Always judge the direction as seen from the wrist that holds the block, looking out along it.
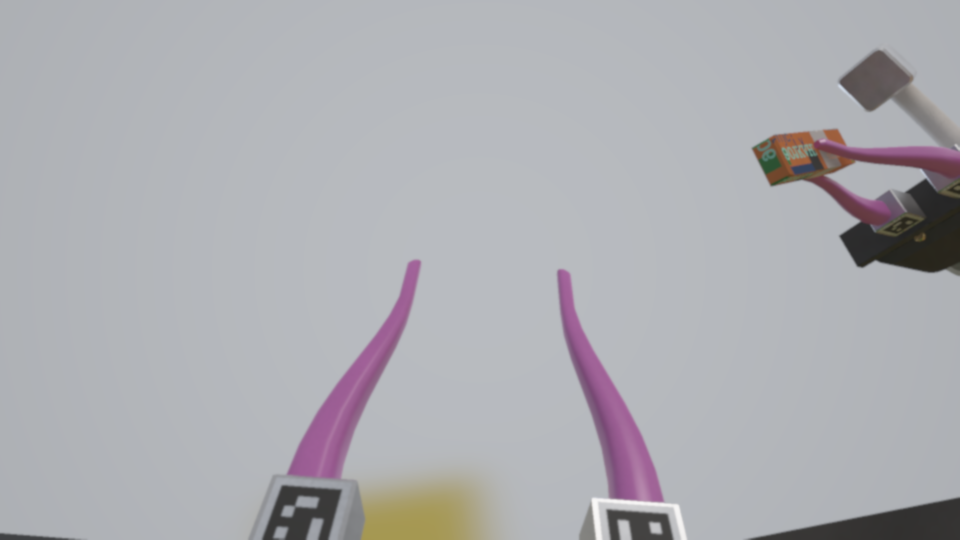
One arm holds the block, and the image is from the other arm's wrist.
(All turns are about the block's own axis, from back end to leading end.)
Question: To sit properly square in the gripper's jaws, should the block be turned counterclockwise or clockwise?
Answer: clockwise
